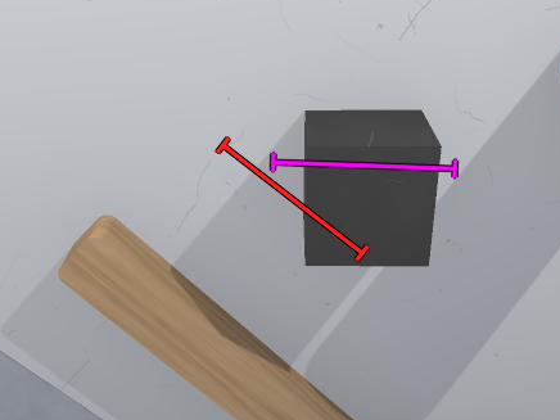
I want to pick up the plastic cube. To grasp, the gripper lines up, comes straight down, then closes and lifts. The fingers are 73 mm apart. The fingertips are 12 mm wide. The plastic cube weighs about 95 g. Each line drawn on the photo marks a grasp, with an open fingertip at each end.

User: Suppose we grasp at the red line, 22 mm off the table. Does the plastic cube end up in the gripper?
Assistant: No
